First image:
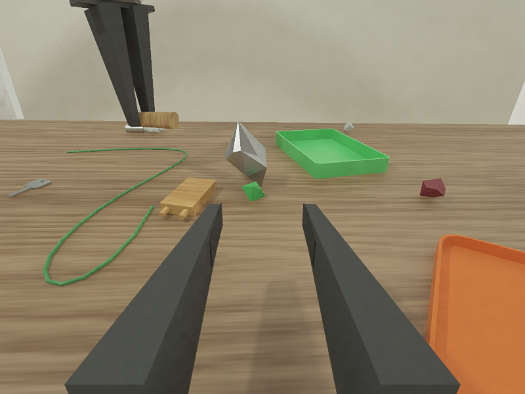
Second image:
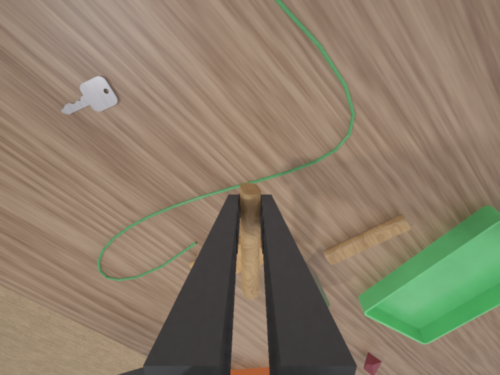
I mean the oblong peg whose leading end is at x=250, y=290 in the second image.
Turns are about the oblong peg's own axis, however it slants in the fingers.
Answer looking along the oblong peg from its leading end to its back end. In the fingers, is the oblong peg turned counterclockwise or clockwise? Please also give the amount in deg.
Clockwise, 15°
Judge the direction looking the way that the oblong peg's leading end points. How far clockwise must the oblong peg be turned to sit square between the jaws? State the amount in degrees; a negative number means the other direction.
15
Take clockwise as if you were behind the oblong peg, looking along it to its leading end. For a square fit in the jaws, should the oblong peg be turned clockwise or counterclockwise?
Clockwise
